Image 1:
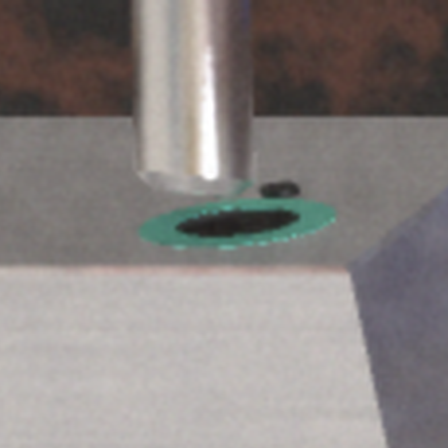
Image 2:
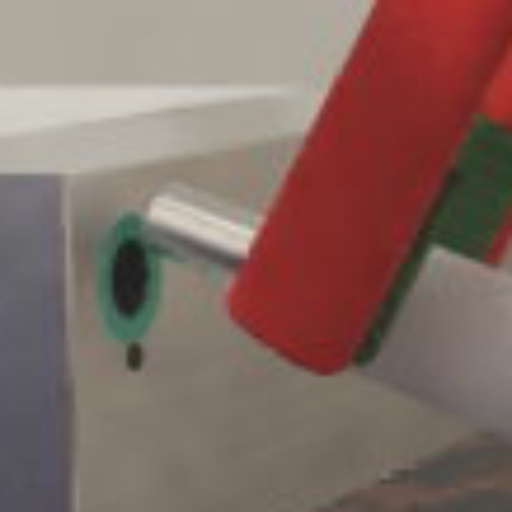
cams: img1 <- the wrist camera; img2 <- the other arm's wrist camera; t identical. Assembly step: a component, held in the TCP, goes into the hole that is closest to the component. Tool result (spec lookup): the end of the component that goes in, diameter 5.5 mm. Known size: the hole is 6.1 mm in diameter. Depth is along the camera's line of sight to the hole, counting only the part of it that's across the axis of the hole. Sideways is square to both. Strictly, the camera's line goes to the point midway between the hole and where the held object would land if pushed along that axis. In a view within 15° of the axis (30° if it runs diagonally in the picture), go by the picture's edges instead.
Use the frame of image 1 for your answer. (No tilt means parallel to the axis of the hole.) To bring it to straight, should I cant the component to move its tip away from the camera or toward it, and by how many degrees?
Tip away from the camera, 14°

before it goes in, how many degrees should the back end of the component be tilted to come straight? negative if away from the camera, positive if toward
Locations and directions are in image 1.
+14°

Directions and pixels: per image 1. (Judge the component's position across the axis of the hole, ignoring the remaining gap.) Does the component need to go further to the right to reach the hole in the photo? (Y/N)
Y

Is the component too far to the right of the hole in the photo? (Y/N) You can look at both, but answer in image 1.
N

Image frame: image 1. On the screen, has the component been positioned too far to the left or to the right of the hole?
It has been positioned too far to the left.

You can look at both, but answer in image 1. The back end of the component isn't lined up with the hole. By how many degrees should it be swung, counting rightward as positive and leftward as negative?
-11°

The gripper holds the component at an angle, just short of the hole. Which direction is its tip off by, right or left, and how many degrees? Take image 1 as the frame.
Left, 11 degrees

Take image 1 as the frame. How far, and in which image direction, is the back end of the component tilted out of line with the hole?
11° to the right

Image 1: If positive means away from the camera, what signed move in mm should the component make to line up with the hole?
+4.6 mm

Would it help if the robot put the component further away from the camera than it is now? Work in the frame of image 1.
Yes

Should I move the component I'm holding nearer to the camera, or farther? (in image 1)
I should move it farther.
